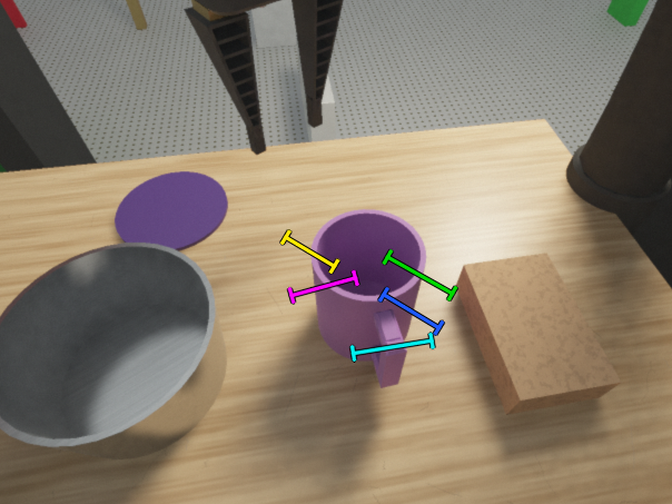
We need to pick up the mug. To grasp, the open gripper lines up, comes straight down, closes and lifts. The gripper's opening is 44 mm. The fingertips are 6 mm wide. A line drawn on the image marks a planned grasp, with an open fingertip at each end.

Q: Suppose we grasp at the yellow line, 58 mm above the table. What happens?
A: It's held firmly, and lifts cleanly.
